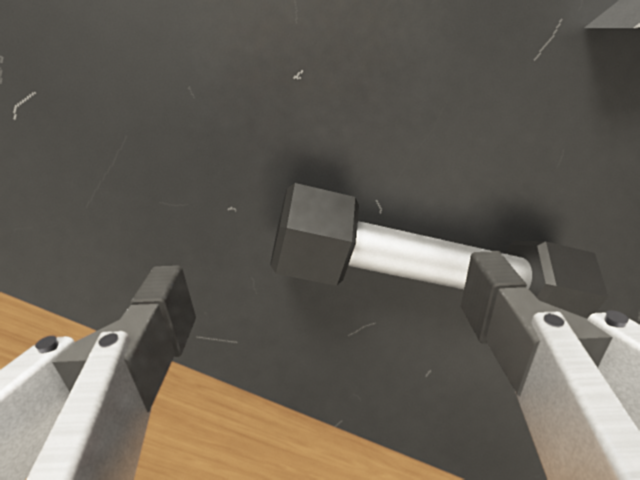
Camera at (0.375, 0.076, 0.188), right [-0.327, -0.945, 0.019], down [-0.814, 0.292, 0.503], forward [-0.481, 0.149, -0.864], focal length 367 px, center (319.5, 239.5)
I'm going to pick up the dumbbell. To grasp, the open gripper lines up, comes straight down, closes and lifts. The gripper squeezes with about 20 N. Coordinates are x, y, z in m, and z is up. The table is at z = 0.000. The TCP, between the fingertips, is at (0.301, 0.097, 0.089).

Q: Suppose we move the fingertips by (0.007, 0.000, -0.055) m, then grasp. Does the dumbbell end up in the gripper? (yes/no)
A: no
